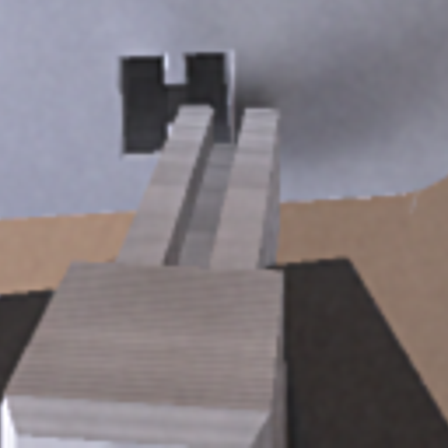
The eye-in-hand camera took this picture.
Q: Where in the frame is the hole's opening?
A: [176, 105]

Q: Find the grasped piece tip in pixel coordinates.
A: [230, 160]

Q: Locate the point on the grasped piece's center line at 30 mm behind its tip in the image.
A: [178, 376]

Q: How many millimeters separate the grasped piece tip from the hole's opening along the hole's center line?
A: 2.2 mm

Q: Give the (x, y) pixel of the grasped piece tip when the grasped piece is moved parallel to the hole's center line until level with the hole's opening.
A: [228, 142]

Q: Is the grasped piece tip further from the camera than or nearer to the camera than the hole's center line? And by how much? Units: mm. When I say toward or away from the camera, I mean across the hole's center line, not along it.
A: further, 4.2 mm

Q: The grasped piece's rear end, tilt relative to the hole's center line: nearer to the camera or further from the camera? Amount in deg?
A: nearer, 20.0°

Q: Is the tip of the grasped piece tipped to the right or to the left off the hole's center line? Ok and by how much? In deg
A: right, 8.4°

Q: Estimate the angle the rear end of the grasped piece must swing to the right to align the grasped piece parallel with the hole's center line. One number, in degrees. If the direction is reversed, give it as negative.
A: 8.4

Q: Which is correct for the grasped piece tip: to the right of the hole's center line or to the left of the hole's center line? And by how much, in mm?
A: right, 4.7 mm

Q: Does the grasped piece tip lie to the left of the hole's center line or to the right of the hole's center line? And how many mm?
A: right, 4.7 mm
